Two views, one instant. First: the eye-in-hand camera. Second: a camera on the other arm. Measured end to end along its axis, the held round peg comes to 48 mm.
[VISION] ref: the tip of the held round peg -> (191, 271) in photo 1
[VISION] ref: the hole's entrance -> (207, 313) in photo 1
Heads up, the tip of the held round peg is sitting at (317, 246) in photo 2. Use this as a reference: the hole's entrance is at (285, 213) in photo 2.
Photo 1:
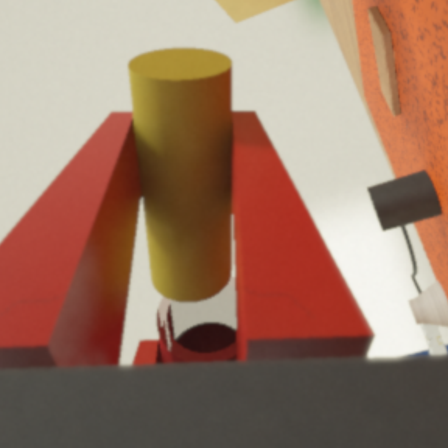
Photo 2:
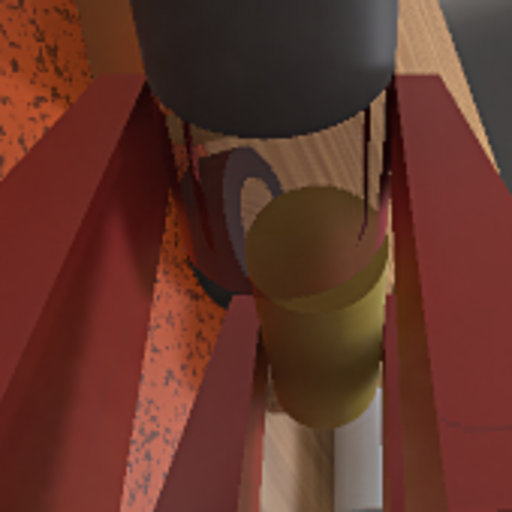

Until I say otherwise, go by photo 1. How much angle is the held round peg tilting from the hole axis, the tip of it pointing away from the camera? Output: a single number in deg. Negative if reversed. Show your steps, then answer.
If it were straight, the held round peg would be seen about 36° from end-on
It's seen about 47° from end-on
Its rear end leans 47 - 36 = 11° farther from the camera, so its tip points closer to the camera
=> -11

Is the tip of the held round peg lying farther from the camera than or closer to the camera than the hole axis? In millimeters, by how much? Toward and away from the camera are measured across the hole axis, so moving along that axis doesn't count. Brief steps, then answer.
Photo 1: tip at (191, 271), hole at (207, 313)
Photo 2: tip at (317, 246), hole at (285, 213)
Let g be the gap along the axis, d the offset away from photo 1's camera, and s the offset to the right in photo 1
s ≈ -2.9 mm
In photo 1 it looks 9.0 mm out along the axis: 0.52 g + 0.86 d + 0.02 s = 9.0
In photo 2 it looks 4.5 mm out along the axis: 0.65 g - 0.75 d - 0.15 s = 4.5
Solving: g = 10.8 mm, d = 4.0 mm
=> Farther, 4.0 mm
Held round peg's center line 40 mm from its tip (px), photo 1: (183, 104)
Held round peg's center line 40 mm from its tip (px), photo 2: (325, 359)
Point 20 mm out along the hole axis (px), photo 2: (293, 313)
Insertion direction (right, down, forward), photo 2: [0.06, -0.70, -0.72]
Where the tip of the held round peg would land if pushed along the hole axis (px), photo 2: (314, 188)
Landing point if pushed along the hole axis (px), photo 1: (193, 299)
